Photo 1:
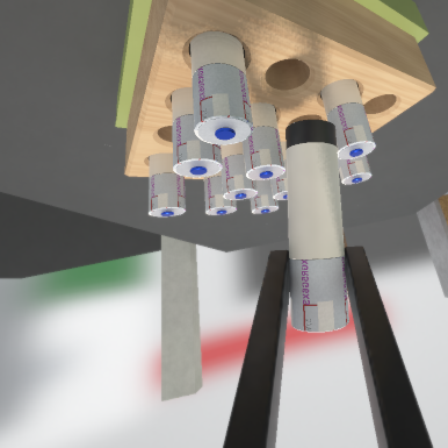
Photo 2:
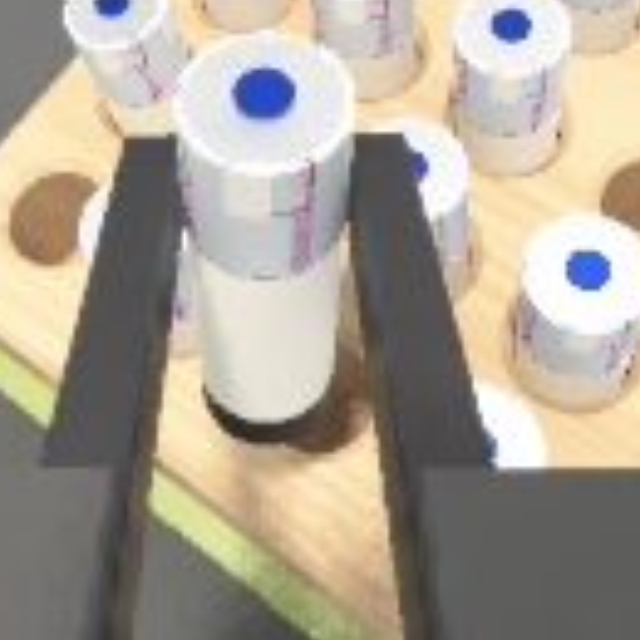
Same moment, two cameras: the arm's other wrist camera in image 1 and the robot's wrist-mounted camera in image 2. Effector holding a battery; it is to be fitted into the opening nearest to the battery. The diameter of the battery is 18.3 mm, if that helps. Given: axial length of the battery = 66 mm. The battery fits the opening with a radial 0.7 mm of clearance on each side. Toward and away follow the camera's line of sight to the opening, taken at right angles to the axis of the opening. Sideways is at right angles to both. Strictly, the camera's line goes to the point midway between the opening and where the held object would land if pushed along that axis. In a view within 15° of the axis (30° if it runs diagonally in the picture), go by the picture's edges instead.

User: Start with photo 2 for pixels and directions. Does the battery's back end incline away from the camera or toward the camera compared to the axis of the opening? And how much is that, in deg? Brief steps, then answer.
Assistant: Tip at (266, 385)
50 mm back along its center line: (264, 183)
If it were straight, that would be at (196, 245)
The difference has a component of 33.4 px away from the camera
At about 8.25 px/mm, that's 33.4 / 8.25 = 4.0 mm
Its back end leans asin(4.0 / 50) = 5° that way, so its tip points toward the camera
=> away, 5 degrees
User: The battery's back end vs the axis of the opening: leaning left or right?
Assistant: right
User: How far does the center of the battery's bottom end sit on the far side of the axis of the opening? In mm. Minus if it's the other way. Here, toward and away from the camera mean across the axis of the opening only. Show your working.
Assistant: Photo 2: tip at (266, 385), opening at (316, 391)
Photo 1: tip at (310, 128), opening at (288, 79)
Let g be the gap along the axis, d the offset away from photo 2's camera, and s the offset to the right in photo 2
s ≈ -6.7 mm
In photo 2 it looks 3.3 mm out along the axis: 0.31 g + 0.95 d + 0.05 s = 3.3
In photo 1 it looks 18.2 mm out along the axis: 0.78 g + 0.59 d + 0.22 s = 18.2
Solving: g = 29.6 mm, d = -5.8 mm
=> -5.8
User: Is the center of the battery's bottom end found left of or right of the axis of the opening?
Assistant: left
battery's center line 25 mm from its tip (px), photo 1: (313, 196)
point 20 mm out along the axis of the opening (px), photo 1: (296, 119)
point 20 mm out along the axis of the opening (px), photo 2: (301, 353)
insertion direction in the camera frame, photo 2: [0.16, 0.50, 0.85]
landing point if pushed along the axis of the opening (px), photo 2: (293, 439)
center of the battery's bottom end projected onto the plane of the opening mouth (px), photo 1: (296, 64)
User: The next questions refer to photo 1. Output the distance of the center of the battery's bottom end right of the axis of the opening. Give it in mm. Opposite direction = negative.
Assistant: +4.5
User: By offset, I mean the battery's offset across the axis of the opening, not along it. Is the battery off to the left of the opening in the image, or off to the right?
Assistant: It's off to the right.
